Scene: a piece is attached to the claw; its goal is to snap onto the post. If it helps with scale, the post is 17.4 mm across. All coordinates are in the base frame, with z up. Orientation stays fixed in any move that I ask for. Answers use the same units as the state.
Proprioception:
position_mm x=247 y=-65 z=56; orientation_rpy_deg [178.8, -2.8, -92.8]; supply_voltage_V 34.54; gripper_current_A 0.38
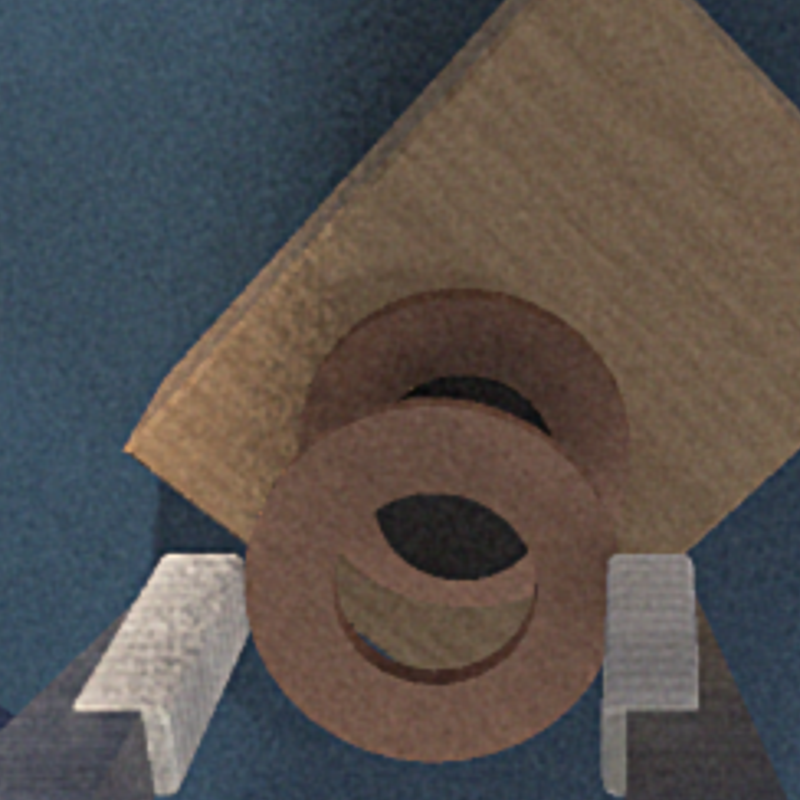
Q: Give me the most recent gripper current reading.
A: 0.38 A
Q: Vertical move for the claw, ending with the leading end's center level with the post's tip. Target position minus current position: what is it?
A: x=0 y=0 z=-8
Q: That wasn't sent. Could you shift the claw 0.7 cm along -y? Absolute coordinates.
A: x=247 y=-72 z=56
